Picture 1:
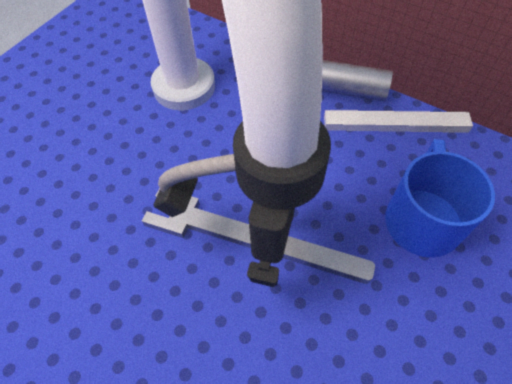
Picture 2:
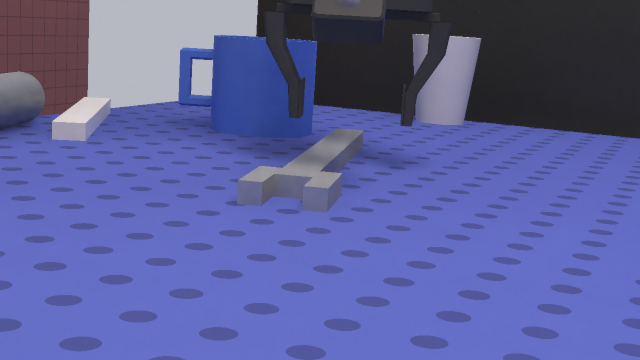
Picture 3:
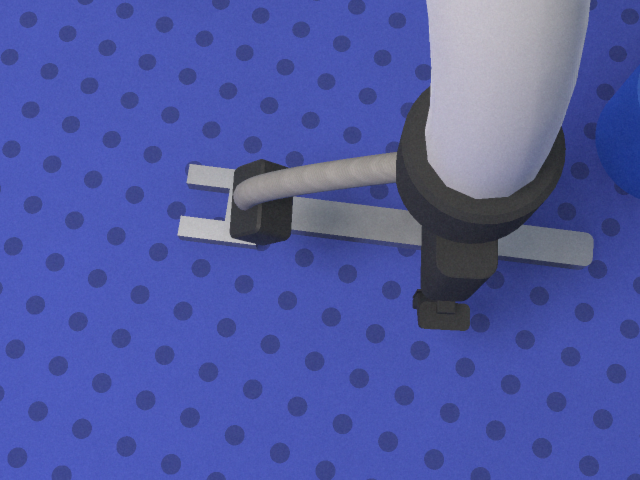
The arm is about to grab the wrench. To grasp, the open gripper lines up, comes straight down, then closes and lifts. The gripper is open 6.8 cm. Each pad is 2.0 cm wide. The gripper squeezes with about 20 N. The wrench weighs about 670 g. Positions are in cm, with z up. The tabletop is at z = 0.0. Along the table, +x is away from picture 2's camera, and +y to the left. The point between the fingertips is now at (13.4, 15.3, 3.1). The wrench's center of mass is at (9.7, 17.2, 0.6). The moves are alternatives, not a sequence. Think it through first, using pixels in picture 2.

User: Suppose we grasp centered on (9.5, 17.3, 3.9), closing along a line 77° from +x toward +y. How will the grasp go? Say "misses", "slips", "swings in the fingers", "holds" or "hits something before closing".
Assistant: Open fingertips: (271, 109) and (373, 118)
Their height above the table: 3.9 cm
Way in: clear.
Between the pads: nothing. They close 2.6 cm short of it.
Answer: misses

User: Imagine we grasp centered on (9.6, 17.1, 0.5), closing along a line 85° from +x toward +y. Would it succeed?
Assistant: Open fingertips: (270, 161) and (374, 169)
Their height above the table: 0.5 cm
Way in: clear.
The fingers overlap it by 0.8 cm from their tips.
Width at the pads: 2.3 cm
Once gripped, the pads press on it head-on.
Weight: about 670 g
Center of mass: (320, 163), 0.1 cm horizontally from the middle of where it's gripped
The pads can hold that.
Answer: Yes

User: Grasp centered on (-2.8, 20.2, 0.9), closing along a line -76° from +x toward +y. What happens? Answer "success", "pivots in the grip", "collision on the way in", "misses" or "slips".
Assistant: Open fingertips: (196, 191) and (326, 193)
Their height above the table: 0.9 cm
Way in: a finger hits the wrench at (323, 184).
Answer: collision on the way in

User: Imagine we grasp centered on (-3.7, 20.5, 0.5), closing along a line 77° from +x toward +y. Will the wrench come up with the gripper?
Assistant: Open fingertips: (193, 196) and (321, 210)
Their height above the table: 0.5 cm
Way in: clear.
Between the pads: nothing. They close 0.7 cm to the side of it.
Answer: No.

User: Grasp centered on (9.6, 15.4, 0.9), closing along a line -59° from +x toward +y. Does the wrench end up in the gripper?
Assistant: Open fingertips: (302, 162) and (391, 159)
Their height above the table: 0.9 cm
Way in: a finger hits the wrench at (299, 156).
Answer: No

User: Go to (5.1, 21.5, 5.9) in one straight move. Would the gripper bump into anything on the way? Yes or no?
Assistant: Path of the gripper's tip: (350, 120) to (254, 83)
Height above the table: 3.1 cm to 5.9 cm
Nothing is in the way.
Answer: No
